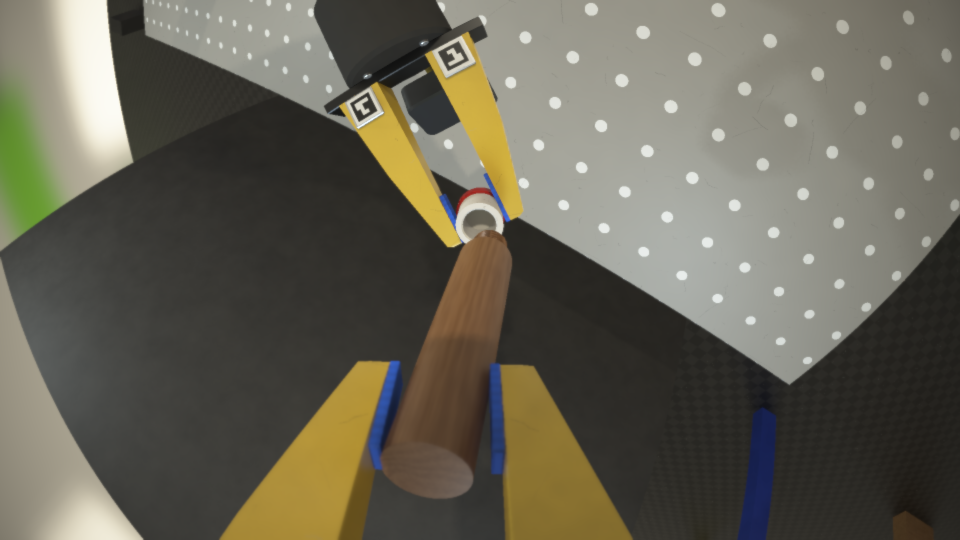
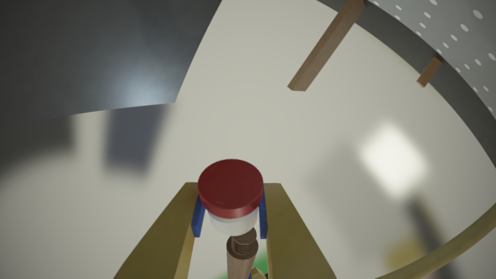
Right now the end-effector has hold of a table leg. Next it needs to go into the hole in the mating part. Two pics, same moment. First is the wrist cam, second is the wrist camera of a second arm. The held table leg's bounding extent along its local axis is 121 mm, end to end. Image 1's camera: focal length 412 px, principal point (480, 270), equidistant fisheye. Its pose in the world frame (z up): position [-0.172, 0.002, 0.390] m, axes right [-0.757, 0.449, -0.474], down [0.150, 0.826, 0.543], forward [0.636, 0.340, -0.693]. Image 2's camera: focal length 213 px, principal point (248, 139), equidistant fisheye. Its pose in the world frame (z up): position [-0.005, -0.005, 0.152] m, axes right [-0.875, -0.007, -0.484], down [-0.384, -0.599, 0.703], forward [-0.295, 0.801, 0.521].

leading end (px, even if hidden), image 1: (489, 245)
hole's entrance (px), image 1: (479, 225)
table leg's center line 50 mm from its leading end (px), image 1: (474, 300)
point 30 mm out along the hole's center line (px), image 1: (477, 248)
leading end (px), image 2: (244, 233)
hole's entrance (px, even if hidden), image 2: (233, 214)
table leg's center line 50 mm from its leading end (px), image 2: (240, 261)
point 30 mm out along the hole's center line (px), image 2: (236, 239)
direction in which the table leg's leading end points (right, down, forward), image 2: [0.08, -0.81, -0.59]
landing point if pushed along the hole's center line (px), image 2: (243, 210)
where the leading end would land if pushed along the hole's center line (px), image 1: (490, 225)

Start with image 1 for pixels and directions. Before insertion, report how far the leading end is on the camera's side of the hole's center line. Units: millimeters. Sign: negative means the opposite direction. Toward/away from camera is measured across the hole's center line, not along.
+0.3

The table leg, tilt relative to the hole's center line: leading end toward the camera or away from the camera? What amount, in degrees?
0°

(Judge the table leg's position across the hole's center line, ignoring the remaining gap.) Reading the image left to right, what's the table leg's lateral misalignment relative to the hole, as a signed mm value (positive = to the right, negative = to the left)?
+5.5 mm

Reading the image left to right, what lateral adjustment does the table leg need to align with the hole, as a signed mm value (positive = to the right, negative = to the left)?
-5.5 mm

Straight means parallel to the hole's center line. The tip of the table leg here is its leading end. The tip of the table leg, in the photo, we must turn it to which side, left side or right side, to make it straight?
left

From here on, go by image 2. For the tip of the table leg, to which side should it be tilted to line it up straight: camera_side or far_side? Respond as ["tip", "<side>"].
["tip", "camera_side"]

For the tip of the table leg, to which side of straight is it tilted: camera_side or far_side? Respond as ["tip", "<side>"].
["tip", "far_side"]
